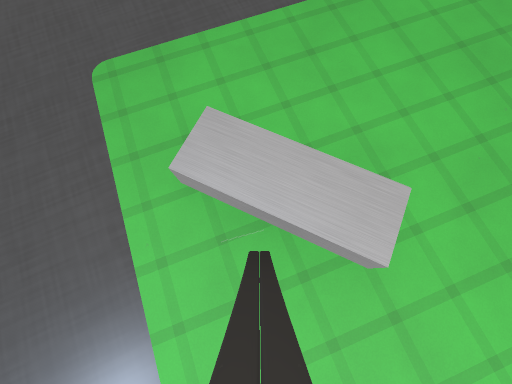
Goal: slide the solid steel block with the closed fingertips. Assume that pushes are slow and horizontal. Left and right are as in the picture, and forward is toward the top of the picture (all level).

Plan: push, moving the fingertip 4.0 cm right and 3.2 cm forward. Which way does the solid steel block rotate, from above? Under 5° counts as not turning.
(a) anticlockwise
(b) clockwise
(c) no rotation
a

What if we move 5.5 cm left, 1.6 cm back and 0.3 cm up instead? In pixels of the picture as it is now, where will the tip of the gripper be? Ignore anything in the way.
(138, 293)
